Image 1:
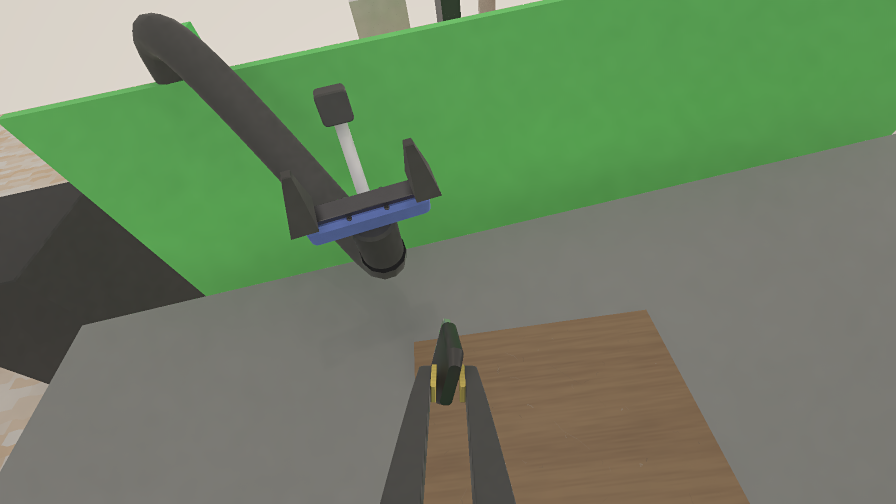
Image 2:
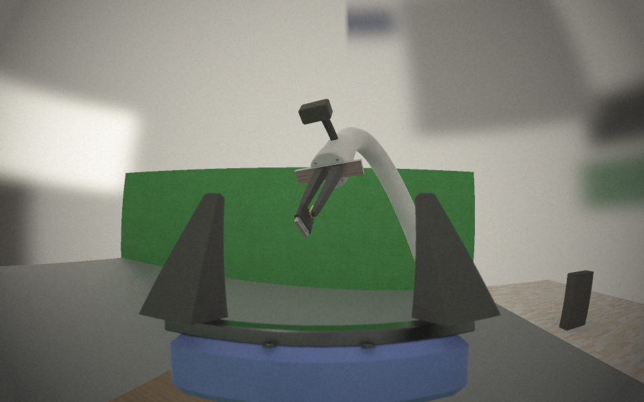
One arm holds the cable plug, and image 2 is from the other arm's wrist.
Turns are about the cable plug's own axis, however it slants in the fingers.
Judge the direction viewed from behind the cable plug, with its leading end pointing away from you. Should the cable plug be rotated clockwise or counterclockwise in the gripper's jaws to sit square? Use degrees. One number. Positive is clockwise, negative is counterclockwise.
-14
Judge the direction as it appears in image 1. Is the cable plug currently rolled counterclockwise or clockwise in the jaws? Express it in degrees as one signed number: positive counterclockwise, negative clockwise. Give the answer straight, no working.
-14
